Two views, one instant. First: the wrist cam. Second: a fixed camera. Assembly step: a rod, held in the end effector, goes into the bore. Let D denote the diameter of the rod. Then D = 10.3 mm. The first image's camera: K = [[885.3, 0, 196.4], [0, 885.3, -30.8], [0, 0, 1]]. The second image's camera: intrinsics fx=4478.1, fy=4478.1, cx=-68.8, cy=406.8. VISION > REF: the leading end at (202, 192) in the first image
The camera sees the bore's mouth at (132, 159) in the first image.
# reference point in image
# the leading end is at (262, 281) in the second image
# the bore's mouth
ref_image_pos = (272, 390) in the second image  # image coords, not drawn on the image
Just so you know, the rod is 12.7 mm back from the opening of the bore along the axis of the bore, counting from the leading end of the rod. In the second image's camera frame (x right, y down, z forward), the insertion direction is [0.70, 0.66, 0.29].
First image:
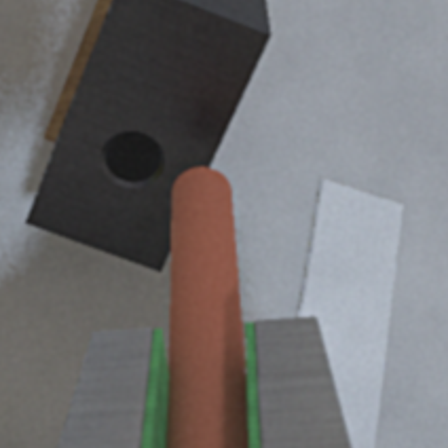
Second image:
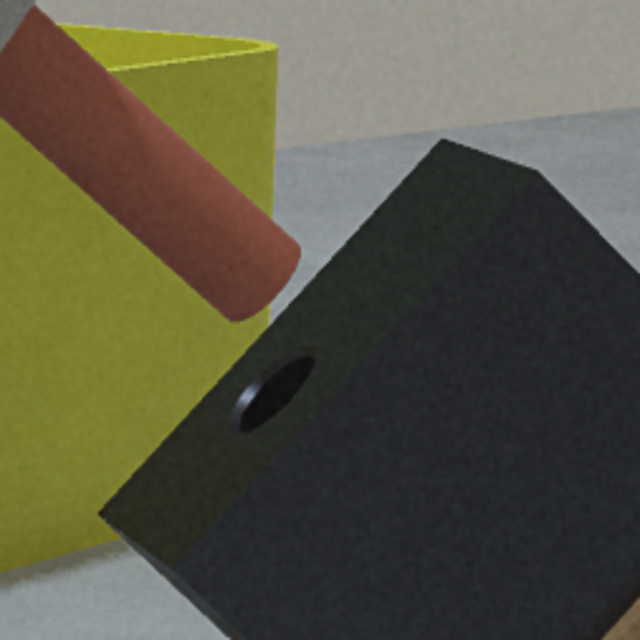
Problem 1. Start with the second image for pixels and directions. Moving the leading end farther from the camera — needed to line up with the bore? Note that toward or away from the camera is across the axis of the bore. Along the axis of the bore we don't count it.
yes

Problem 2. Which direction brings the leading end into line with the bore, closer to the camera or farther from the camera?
farther

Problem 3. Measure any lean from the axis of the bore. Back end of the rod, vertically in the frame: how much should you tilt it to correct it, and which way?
2.2°, up

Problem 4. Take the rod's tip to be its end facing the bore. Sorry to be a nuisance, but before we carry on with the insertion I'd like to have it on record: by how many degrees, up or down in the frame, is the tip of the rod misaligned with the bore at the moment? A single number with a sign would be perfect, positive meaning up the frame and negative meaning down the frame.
+2.2°

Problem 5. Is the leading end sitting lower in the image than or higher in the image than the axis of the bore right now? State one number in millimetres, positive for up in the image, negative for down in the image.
+7.1

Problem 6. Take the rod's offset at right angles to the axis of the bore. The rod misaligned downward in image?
No

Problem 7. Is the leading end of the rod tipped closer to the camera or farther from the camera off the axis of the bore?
farther

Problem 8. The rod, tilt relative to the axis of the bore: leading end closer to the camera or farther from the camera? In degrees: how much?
farther, 3.8°

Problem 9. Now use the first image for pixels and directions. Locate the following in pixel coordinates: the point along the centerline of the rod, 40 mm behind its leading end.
(207, 376)

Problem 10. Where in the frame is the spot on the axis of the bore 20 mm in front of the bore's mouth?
(120, 221)

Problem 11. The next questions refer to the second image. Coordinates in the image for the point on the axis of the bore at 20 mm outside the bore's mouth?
(137, 259)

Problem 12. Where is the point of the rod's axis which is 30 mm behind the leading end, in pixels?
(48, 88)

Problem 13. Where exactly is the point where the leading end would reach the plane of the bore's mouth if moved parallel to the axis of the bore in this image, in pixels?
(349, 366)

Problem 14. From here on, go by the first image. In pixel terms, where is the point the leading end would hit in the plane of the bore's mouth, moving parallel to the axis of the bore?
(203, 155)
